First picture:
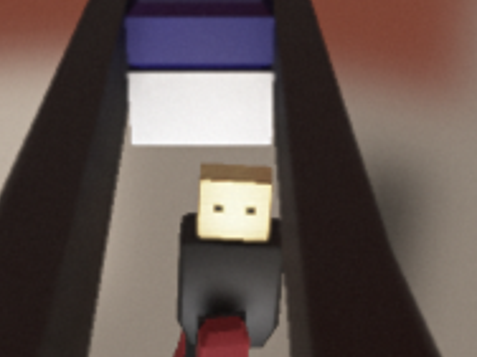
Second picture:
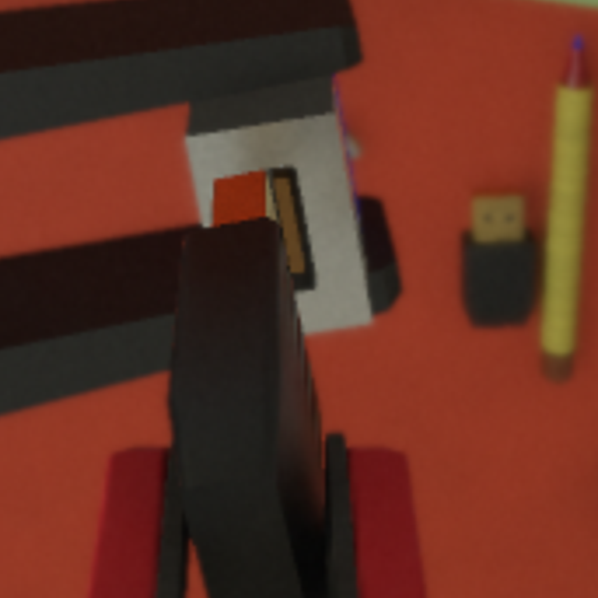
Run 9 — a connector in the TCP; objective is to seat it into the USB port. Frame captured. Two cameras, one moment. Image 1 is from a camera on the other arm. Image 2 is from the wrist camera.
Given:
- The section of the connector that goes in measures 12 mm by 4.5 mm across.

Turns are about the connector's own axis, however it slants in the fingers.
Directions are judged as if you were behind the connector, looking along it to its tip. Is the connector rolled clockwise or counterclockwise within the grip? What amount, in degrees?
12° counterclockwise
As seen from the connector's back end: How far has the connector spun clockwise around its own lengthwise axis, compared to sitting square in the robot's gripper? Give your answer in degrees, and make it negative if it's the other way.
-12
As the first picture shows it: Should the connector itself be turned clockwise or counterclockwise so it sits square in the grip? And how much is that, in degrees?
12° counterclockwise
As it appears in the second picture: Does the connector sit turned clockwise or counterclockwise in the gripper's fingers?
Counterclockwise
